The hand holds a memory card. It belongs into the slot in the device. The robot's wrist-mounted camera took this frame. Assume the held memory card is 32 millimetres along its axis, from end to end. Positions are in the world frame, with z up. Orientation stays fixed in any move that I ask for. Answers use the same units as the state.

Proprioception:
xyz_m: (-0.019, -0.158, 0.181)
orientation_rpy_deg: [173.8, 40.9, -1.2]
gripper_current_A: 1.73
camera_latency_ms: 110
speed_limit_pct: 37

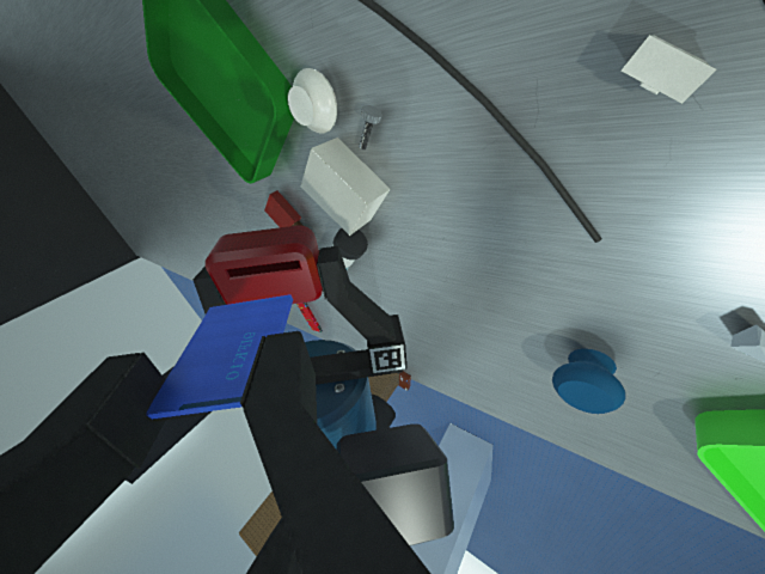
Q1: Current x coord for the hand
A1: -0.019
